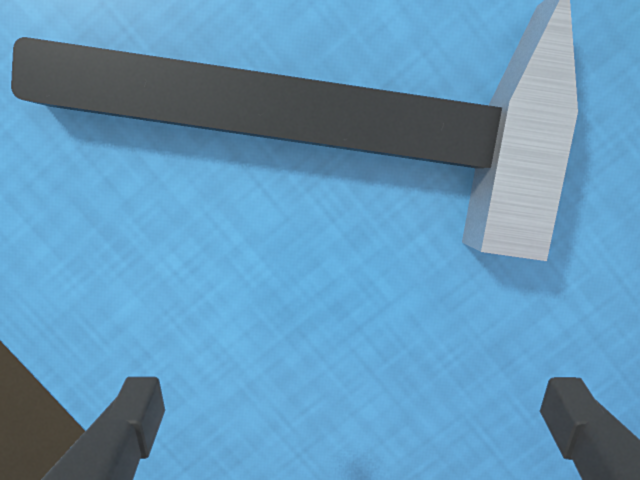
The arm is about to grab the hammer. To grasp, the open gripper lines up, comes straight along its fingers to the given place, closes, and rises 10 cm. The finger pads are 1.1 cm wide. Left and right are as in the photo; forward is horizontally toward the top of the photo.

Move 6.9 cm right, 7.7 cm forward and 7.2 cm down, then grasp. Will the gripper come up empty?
No.
